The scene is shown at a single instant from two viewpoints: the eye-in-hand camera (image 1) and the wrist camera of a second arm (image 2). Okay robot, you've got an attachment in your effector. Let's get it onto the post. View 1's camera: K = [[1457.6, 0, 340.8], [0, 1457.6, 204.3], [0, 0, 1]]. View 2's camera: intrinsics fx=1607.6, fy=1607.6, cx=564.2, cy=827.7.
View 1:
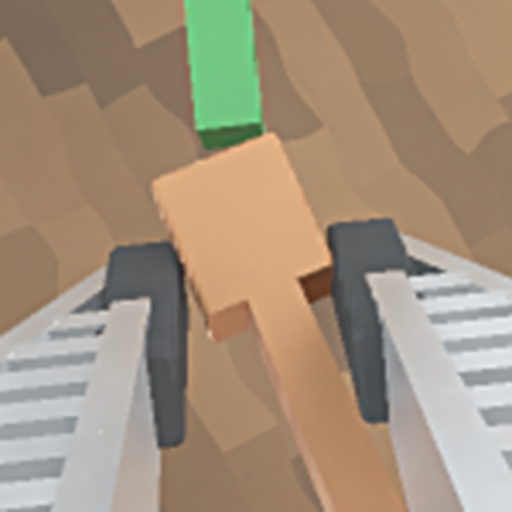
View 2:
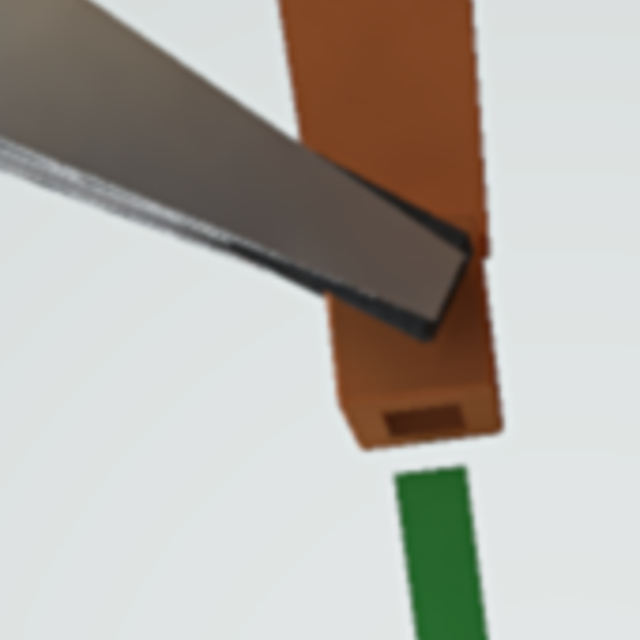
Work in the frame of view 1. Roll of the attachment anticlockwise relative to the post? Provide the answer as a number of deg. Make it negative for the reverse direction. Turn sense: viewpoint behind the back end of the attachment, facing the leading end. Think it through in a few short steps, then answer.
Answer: Across its leading end, its midline runs from [155, 200] to [276, 151]
Matched to the post, that would run from [155, 202] to [276, 150]
So it's rolled about 4° clockwise
Answer: -4

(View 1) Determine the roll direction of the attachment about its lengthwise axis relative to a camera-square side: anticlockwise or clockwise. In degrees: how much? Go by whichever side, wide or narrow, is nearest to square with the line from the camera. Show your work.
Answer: Across its leading end, its midline runs from [155, 200] to [276, 151]
Square to the camera, that would run from [155, 202] to [276, 150]
So it's rolled about 4° clockwise
Answer: Clockwise, 4°

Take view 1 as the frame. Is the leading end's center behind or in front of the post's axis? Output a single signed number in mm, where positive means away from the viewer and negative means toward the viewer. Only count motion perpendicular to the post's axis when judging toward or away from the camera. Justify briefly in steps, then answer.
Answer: View 1: leading end at [216, 176], post at [231, 136]
View 2: leading end at [424, 421], post at [429, 468]
Let g be the gap along the axis, d the offset away from view 1's camera, and s the offset to the right in view 1
s ≈ -1.8 mm
In view 1 it looks 3.5 mm out along the axis: 0.94 g + 0.34 d = 3.5
In view 2 it looks 0.1 mm across the axis (right is positive): 1.0 d + 0.09 s = 0.1
Solving: g = 3.6 mm, d = 0.3 mm
Answer: 0.3

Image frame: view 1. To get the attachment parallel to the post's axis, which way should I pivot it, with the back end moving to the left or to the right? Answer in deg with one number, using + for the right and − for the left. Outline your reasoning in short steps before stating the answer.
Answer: Leading end at [216, 176]
30 mm back along its center line: [347, 477]
If it were straight, that would be at [247, 504]
The difference has a component of 102.3 px to the right
At about 11.56 px/mm, that's 102.3 / 11.56 = 8.8 mm
Its back end leans asin(8.8 / 30) = 17° that way, so its leading end points to the left
Answer: -17
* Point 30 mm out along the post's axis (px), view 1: [263, 460]
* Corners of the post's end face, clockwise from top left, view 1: [196, 129], [259, 122], [265, 142], [204, 150]
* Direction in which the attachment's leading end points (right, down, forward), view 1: [-0.40, -0.88, 0.26]
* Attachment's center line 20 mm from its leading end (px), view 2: [396, 173]
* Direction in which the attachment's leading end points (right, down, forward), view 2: [0.12, 0.99, -0.07]
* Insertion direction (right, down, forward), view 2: [0.11, 0.97, 0.23]
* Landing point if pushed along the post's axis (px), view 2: [430, 468]
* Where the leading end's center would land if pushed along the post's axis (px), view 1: [212, 139]
